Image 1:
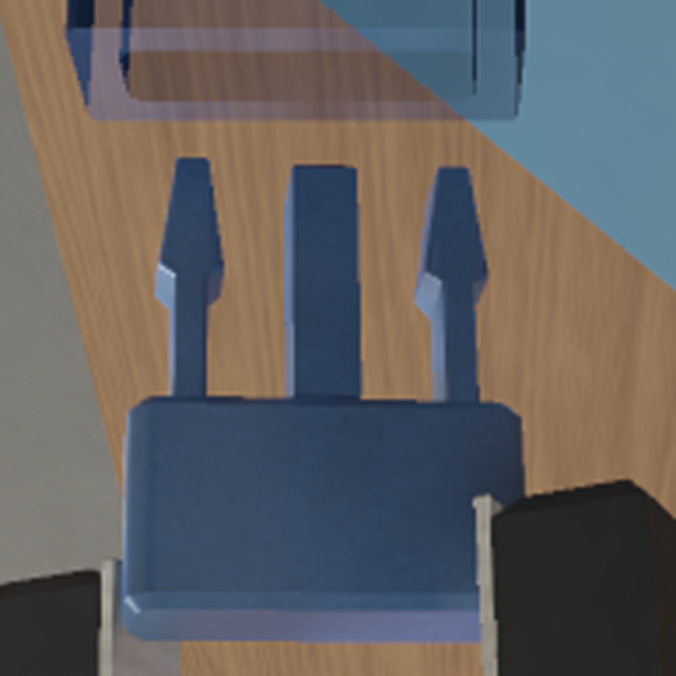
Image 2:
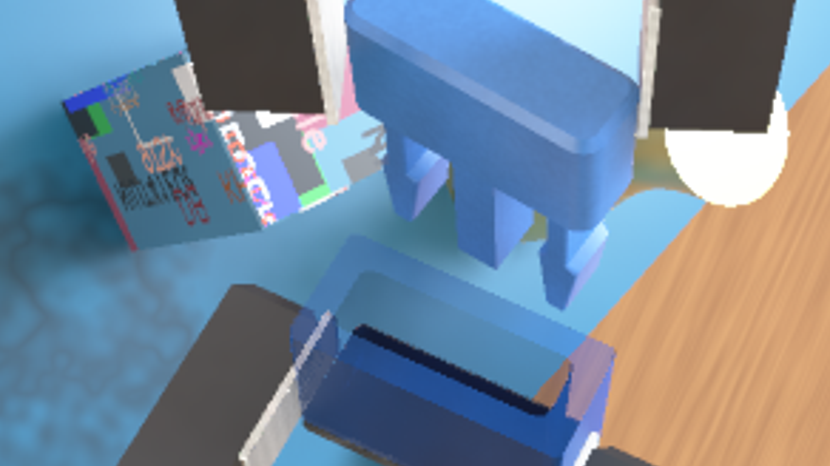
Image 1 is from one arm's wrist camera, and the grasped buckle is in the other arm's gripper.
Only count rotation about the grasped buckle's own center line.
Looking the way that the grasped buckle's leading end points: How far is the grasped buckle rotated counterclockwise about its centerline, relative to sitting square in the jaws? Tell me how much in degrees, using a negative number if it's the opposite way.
-31.2
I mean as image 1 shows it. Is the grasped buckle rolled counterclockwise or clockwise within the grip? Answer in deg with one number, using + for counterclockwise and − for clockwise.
-31.2
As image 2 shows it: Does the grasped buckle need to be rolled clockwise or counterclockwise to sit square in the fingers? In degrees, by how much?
31.2 degrees counterclockwise
